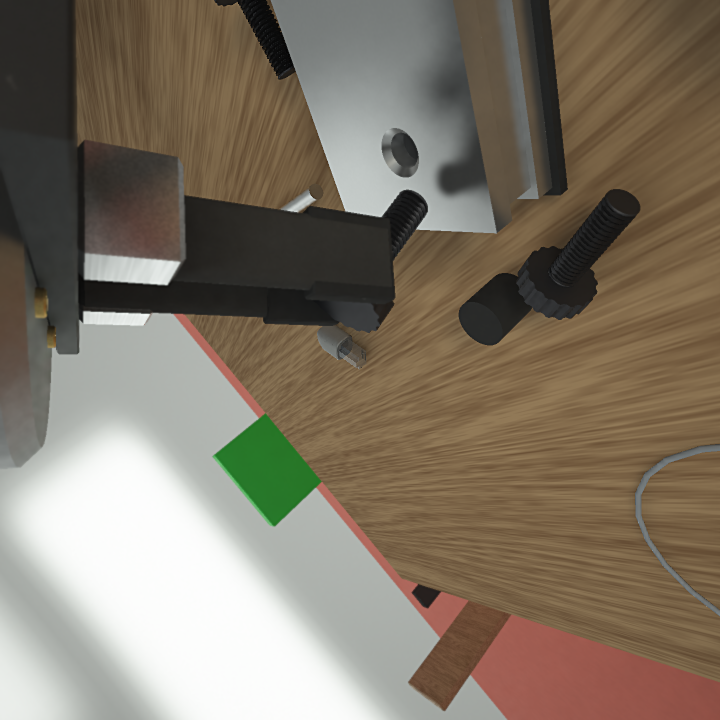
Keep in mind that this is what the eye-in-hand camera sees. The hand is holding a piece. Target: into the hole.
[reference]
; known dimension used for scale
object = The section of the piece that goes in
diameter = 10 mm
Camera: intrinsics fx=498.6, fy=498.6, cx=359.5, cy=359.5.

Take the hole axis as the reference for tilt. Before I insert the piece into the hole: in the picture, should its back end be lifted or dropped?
Lifted
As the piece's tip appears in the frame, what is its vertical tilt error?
Tip tilted up
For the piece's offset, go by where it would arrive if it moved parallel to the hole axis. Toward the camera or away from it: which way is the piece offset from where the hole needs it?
Toward
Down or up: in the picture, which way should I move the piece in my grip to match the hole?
up
